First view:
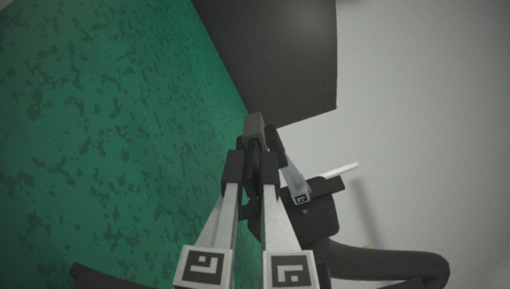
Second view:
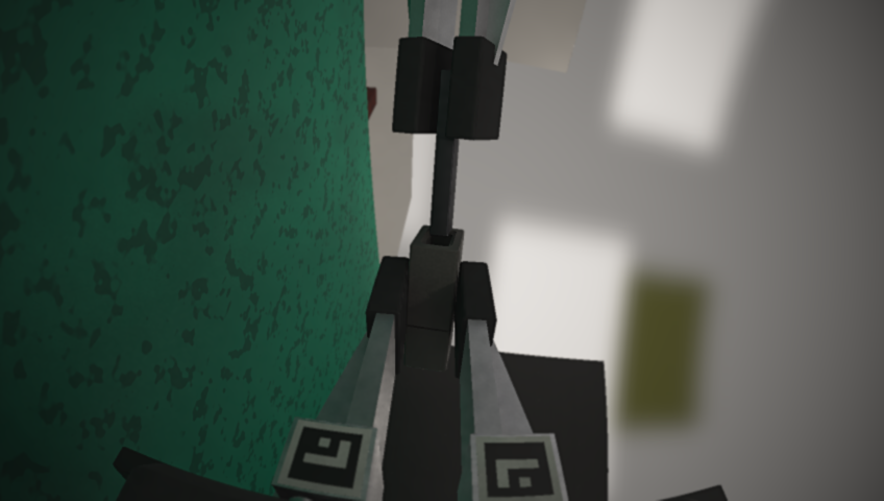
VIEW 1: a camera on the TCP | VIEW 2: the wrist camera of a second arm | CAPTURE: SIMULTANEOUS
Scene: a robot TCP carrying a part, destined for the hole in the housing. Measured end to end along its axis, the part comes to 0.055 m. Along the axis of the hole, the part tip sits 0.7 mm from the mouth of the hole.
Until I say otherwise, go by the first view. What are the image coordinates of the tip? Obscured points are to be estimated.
(255, 146)
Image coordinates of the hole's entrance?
(255, 148)
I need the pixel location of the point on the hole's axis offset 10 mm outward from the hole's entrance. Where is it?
(255, 155)
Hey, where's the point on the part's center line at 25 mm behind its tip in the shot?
(253, 162)
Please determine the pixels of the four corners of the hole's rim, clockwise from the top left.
(247, 140), (257, 138), (263, 156), (253, 158)
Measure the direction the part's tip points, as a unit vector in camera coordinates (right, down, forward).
[0.05, -0.40, 0.92]
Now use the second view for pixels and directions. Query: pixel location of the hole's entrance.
(439, 236)
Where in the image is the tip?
(441, 232)
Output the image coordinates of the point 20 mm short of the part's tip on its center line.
(445, 174)
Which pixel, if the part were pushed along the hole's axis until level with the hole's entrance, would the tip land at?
(441, 234)
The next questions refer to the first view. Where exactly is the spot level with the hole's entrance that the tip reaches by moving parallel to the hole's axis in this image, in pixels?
(255, 146)
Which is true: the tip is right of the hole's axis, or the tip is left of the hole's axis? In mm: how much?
0.4 mm left
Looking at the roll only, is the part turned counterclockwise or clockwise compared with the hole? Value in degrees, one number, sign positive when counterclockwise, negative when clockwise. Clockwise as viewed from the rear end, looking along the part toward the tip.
-2
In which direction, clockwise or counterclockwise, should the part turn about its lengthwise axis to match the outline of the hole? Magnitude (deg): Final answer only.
2° counterclockwise
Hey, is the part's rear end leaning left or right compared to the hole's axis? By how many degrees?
3° left
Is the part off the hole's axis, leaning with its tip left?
no
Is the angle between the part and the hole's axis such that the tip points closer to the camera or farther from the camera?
farther
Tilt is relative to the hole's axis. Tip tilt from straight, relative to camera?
4° away from the camera.
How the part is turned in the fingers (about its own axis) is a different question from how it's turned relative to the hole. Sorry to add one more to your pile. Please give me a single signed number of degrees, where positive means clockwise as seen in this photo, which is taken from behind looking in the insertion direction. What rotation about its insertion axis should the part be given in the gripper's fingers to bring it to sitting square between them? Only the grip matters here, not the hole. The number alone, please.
17
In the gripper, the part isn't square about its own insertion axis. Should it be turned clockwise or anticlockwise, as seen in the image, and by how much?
clockwise, 17°
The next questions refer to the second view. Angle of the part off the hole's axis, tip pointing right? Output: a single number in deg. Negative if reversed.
1
